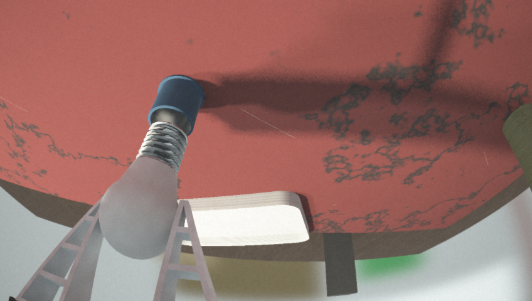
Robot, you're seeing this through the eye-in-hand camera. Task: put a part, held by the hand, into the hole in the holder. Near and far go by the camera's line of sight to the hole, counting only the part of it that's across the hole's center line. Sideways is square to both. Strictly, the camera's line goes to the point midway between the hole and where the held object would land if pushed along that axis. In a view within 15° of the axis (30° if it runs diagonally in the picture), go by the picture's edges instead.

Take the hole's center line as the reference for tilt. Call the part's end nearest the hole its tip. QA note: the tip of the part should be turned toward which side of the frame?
Left
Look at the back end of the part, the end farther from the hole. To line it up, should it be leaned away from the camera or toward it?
Toward it
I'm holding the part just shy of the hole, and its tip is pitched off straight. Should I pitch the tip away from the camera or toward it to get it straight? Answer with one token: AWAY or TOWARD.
AWAY
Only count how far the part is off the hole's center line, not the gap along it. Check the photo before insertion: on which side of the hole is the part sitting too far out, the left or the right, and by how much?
The right, 1.5 mm
